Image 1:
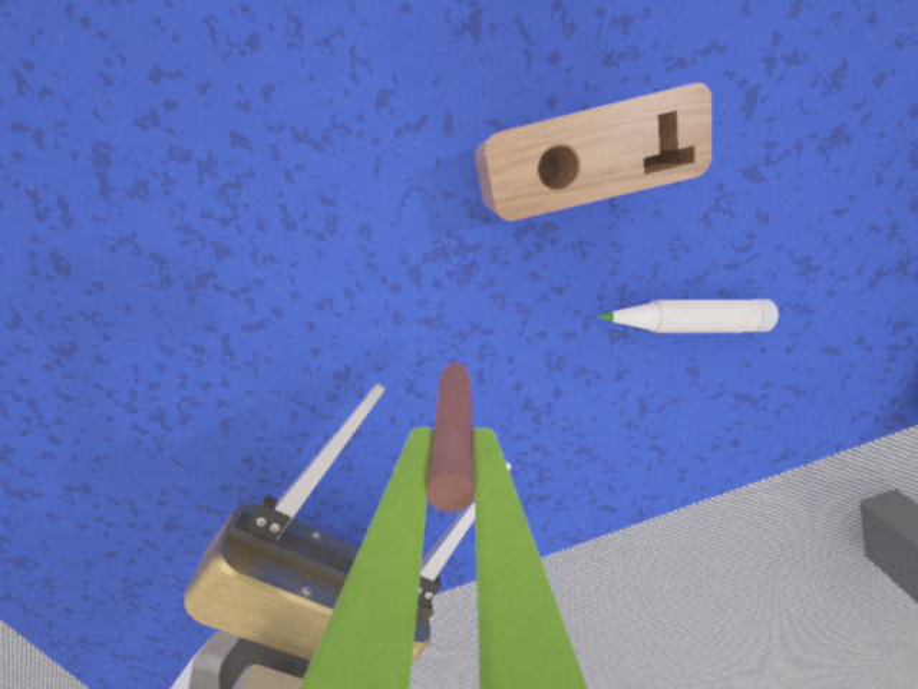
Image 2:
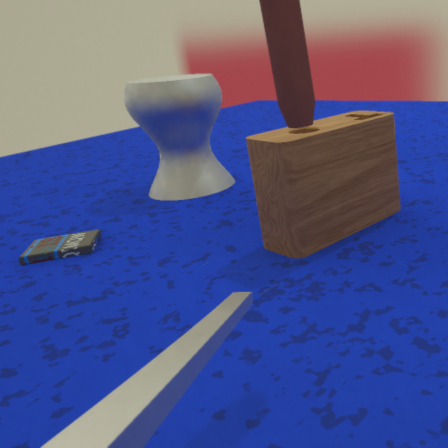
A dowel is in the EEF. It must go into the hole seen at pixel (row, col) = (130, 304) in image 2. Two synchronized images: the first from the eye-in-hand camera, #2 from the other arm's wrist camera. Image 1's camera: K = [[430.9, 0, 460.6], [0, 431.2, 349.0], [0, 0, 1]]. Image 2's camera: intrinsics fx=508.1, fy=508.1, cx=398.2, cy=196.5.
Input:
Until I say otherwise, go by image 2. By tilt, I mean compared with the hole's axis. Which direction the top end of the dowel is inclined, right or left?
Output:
It is inclined to the left.
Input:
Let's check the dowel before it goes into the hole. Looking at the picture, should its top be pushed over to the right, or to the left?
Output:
Right
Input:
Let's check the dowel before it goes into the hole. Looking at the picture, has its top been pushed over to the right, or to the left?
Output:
Left
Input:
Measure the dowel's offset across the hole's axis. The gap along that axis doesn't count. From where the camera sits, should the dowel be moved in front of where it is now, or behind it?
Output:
behind
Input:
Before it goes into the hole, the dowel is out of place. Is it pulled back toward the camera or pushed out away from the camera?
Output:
Pulled back
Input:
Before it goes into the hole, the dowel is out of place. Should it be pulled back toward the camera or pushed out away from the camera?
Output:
Pushed out
